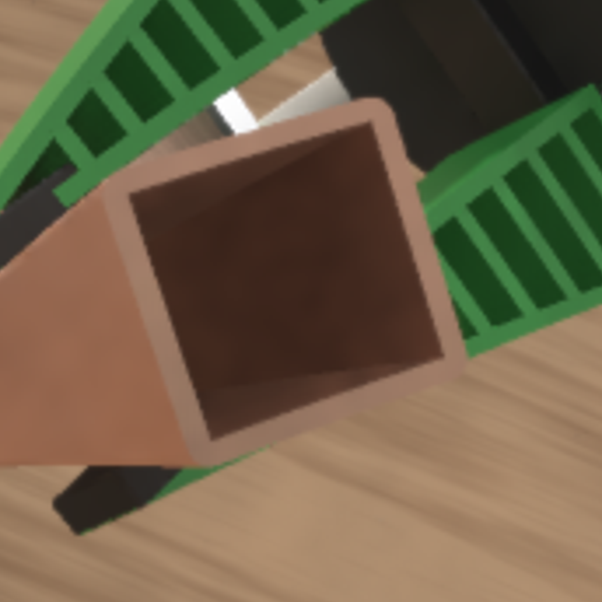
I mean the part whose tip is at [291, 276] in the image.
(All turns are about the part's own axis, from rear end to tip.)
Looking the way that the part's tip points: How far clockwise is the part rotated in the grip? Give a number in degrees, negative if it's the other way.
-19

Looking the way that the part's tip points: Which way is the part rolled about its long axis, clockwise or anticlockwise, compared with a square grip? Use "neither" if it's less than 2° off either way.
Anticlockwise
